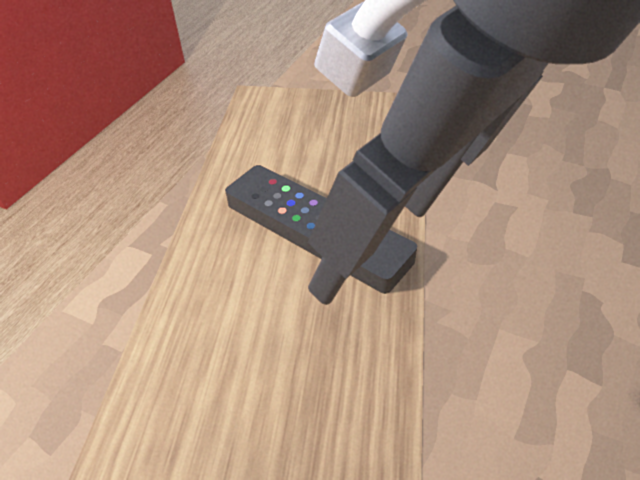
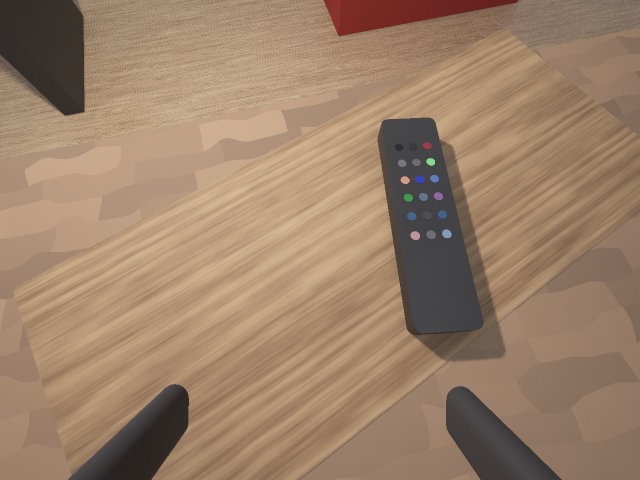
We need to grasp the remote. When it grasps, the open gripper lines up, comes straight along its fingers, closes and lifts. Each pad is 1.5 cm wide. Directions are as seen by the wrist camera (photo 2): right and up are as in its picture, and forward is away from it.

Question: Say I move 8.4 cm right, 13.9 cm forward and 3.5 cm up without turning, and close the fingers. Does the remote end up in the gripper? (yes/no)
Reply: yes

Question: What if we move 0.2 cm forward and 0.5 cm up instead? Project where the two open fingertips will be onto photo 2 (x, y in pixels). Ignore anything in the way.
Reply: (191, 389) and (443, 391)

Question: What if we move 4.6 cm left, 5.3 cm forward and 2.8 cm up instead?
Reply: (139, 284) and (299, 285)

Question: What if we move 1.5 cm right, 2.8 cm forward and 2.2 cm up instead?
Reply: (260, 311) and (456, 313)

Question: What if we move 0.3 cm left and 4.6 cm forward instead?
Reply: (226, 351) and (395, 353)
